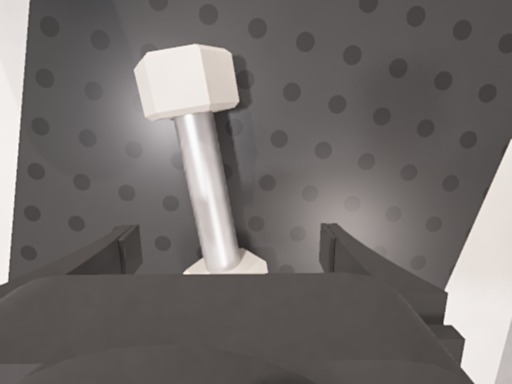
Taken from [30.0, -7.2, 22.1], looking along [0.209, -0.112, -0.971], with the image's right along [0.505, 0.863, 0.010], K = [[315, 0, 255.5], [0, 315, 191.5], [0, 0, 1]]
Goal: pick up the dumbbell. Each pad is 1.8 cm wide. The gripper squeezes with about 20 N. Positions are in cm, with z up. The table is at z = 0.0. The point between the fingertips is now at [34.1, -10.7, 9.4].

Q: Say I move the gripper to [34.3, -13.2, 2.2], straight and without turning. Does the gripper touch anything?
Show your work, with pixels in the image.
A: Path of the gripper's tip: [230, 242] to [207, 219]
Height above the table: 9.4 cm to 2.2 cm
Nothing is in the way.
Answer: No.

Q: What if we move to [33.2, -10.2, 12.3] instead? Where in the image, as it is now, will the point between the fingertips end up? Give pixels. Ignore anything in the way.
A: [222, 246]

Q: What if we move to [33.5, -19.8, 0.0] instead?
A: [130, 244]

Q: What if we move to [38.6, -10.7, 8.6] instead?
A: [279, 310]

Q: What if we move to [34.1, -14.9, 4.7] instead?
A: [175, 245]

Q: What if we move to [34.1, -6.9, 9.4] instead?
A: [307, 200]

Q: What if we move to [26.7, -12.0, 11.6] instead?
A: [69, 100]

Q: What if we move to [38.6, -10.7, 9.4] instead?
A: [281, 320]

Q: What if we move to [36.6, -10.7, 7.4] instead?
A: [258, 266]
